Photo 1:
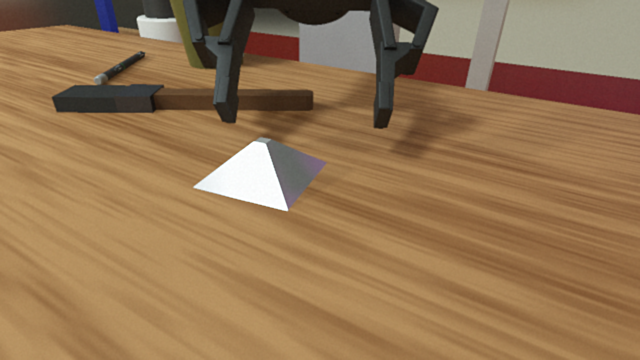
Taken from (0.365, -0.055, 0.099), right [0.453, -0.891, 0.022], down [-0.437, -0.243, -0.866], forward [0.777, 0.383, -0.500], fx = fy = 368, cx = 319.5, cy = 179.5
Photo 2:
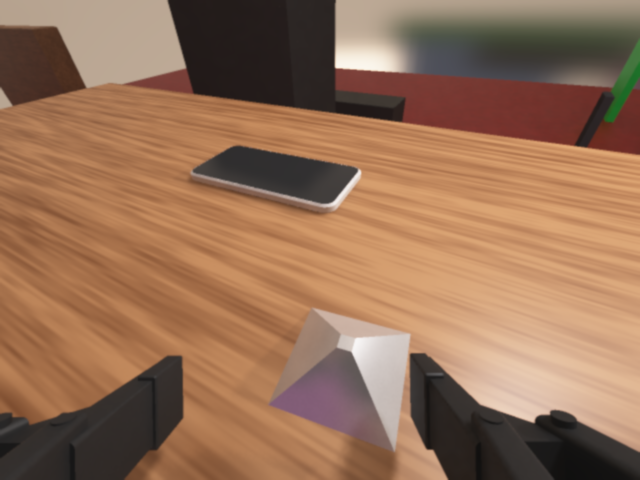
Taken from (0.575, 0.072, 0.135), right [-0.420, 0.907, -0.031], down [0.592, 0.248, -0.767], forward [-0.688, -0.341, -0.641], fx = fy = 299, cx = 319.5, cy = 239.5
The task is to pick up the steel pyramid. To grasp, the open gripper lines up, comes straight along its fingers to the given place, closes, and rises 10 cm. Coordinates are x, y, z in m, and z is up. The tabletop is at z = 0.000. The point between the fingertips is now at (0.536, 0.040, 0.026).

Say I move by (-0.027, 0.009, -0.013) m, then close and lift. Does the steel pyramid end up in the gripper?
No

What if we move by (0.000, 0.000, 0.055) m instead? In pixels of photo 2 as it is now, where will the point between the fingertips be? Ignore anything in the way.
(277, 281)

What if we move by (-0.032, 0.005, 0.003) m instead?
(341, 315)

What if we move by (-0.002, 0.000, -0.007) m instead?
(299, 388)

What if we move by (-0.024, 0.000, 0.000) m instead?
(322, 332)
